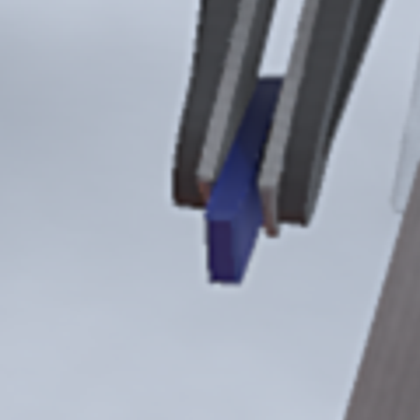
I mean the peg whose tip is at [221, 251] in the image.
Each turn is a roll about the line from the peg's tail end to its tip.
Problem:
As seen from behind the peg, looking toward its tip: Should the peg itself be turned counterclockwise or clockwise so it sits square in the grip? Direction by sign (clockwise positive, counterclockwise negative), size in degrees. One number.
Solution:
-9
